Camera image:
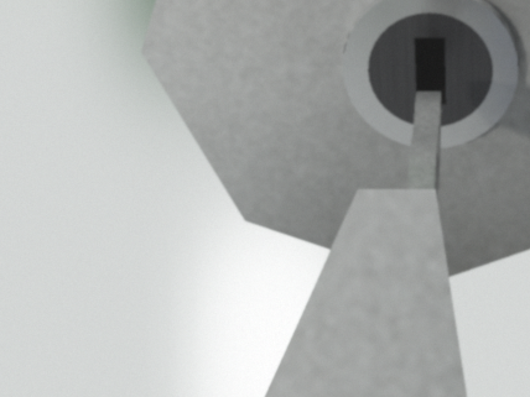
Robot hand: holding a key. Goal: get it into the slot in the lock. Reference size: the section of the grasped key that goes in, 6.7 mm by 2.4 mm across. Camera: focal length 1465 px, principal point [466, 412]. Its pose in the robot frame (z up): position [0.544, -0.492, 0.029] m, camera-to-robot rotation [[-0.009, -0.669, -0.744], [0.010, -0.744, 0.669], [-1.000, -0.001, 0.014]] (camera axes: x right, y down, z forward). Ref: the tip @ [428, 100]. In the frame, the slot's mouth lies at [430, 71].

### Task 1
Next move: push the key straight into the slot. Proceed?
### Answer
Yes. It's lined up and straight, so push it straight in.

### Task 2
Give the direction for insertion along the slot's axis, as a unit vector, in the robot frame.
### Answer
[-0.14, 0.99, 0.00]

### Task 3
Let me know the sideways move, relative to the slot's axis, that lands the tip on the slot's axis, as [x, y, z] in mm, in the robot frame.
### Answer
[-0.1, 0.0, 0.0]

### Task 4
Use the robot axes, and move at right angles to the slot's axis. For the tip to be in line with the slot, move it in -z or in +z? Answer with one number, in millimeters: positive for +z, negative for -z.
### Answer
0.0

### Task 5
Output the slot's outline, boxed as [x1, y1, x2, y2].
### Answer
[414, 37, 446, 104]

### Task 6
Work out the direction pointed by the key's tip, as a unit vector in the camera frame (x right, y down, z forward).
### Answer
[0.01, -0.65, 0.76]

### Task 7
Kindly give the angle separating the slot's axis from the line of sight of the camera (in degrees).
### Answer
27

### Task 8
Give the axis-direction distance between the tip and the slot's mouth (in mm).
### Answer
6.5

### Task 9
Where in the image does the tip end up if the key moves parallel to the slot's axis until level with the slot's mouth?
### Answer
[430, 70]
